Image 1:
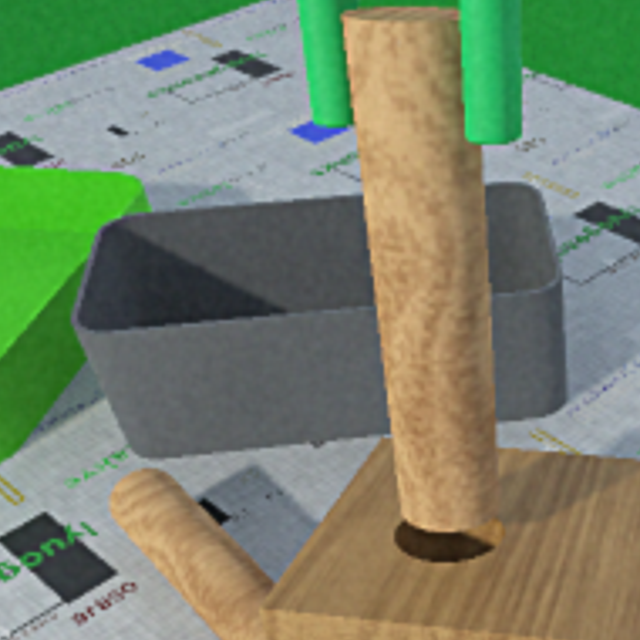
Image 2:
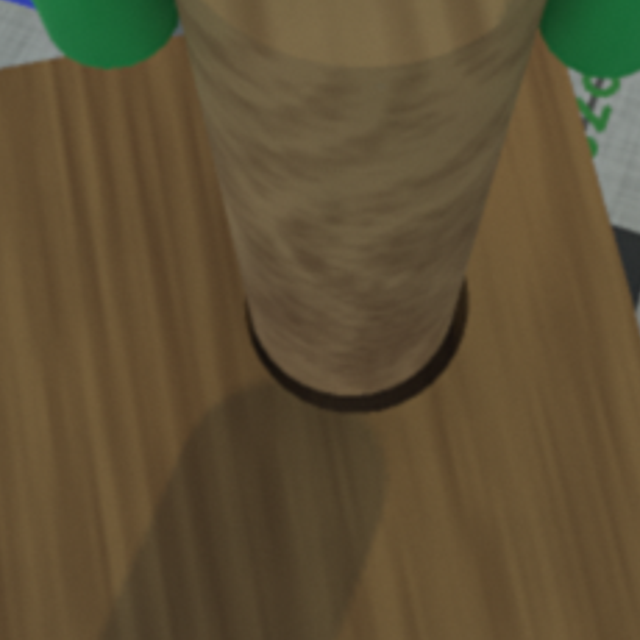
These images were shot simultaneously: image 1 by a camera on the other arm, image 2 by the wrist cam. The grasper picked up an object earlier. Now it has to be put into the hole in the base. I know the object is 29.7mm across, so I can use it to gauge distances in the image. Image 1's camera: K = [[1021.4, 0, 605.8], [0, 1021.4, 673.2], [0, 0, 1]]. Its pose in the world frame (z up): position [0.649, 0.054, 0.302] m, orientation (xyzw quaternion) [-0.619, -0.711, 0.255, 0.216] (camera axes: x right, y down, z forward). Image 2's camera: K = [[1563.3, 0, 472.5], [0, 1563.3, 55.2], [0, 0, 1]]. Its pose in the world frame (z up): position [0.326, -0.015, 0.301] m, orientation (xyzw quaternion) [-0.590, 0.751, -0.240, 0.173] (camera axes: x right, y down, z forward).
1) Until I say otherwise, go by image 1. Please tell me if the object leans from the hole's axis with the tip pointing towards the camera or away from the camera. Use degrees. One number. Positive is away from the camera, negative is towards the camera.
0
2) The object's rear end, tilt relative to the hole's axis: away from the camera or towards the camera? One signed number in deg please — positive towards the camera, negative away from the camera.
0
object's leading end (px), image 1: (450, 506)
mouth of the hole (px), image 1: (449, 533)
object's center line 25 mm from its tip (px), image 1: (444, 429)
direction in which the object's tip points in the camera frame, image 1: [-0.02, 0.78, 0.62]
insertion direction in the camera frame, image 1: [-0.02, 0.78, 0.62]
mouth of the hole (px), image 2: (357, 300)
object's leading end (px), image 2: (352, 291)
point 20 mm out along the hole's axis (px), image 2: (358, 266)
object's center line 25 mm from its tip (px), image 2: (353, 245)
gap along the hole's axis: 9.0 mm
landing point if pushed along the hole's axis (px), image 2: (352, 305)
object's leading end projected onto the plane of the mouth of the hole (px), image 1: (453, 532)
